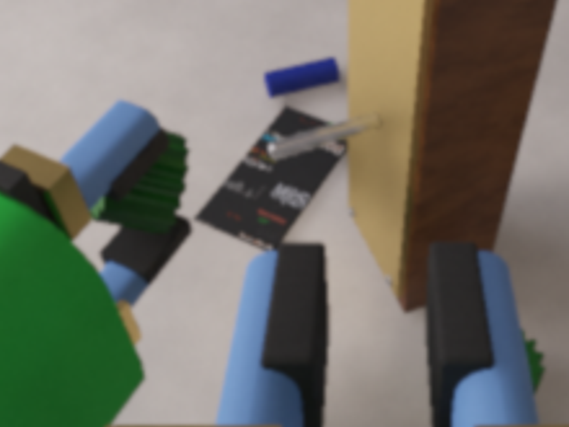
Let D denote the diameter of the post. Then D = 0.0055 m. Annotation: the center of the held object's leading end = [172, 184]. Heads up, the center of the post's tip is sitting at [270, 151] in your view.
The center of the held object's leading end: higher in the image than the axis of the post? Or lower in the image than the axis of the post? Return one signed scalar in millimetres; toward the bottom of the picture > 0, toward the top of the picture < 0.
+1.1
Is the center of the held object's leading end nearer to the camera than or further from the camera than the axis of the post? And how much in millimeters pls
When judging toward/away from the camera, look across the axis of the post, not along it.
Can't tell exactly from this view: probably between 7.0 mm nearer and 12.0 mm further. I'd look again from closer, or from another side.
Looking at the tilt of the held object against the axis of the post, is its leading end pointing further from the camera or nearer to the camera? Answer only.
further
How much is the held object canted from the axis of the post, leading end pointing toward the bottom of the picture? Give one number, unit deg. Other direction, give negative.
+29
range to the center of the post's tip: 25.5 cm
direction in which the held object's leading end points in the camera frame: [0.84, 0.15, 0.51]
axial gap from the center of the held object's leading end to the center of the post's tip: 32.2 mm
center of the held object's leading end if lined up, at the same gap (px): [171, 181]
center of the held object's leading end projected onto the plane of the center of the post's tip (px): [271, 155]
